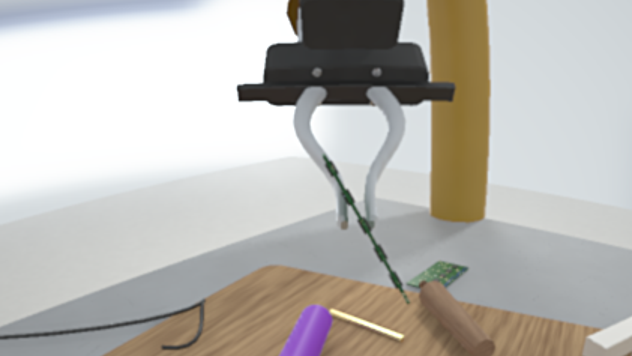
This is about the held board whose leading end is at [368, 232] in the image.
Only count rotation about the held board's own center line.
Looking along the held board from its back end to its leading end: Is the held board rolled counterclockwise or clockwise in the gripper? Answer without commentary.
Clockwise
